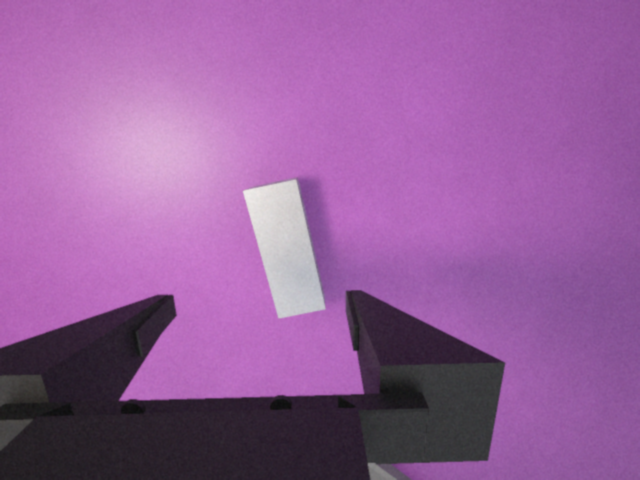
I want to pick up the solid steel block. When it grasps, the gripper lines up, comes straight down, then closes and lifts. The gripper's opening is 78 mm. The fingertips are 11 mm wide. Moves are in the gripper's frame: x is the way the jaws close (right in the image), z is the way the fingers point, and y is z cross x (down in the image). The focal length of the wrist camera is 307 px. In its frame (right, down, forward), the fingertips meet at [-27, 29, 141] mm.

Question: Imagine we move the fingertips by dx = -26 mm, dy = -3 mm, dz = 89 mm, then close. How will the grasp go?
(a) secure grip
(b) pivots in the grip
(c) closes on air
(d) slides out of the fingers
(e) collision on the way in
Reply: e

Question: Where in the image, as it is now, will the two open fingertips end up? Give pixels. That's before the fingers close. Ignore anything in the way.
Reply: [191, 244] and [297, 242]
